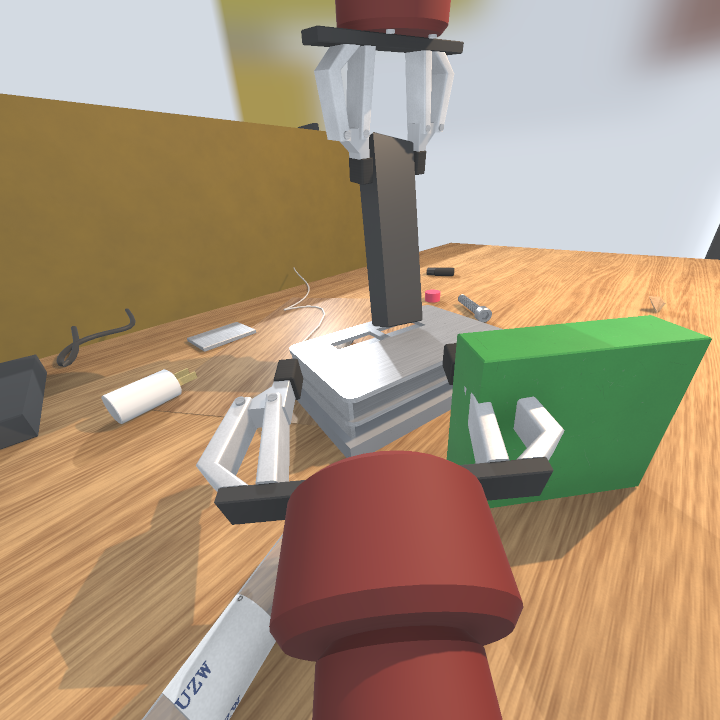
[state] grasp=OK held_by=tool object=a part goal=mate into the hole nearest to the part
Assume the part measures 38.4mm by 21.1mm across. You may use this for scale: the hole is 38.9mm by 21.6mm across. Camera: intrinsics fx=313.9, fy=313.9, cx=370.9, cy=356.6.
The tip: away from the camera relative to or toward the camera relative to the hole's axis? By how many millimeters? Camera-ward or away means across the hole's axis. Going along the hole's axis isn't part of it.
Can't tell exactly from this view: probably between 13.0 mm toward and 3.0 mm toward. A closer look or another angle would help.

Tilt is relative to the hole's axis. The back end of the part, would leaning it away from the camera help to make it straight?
No

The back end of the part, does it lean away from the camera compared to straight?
Yes

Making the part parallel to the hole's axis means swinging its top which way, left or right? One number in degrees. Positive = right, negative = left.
4

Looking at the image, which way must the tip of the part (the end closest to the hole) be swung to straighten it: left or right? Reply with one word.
left
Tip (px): (397, 323)
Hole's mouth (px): (401, 327)
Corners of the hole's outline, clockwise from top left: (375, 329), (409, 318), (426, 324), (391, 336)
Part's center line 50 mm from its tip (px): (393, 262)
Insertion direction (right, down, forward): [0.05, 0.88, 0.47]
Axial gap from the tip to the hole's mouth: 5.7 mm
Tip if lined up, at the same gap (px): (401, 320)
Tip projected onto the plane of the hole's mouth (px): (397, 329)
